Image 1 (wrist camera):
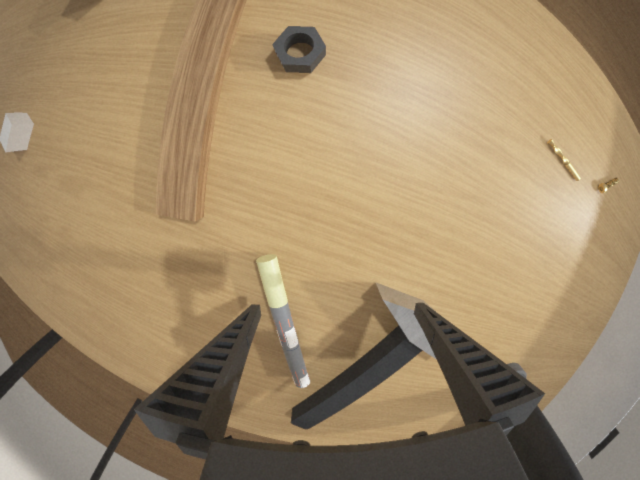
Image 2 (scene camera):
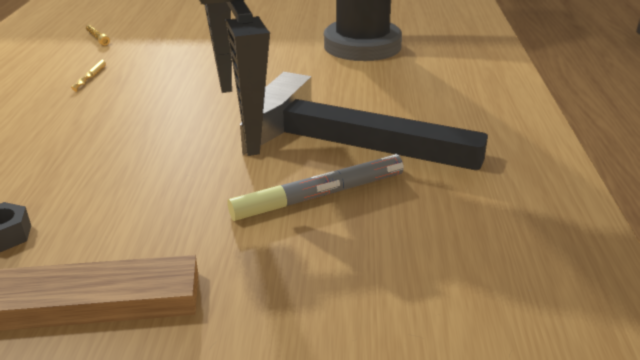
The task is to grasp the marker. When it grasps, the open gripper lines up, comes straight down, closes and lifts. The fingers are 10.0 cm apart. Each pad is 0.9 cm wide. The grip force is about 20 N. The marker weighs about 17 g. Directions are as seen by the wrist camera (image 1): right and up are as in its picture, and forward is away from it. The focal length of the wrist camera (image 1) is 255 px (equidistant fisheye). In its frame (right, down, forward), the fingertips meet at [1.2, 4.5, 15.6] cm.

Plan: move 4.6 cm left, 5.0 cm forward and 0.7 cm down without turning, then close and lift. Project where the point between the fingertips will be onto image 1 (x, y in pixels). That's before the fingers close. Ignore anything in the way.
[278, 302]

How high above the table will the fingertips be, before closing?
0.6 cm

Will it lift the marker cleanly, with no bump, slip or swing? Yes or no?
Yes

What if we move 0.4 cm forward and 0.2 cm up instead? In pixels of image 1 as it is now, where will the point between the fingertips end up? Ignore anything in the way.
[338, 307]

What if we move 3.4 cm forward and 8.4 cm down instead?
[334, 391]

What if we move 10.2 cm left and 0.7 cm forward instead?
[193, 303]

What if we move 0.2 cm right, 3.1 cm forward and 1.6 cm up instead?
[339, 278]

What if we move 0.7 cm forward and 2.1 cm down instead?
[338, 337]

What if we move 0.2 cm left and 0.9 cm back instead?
[337, 315]

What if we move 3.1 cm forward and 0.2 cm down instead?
[336, 302]
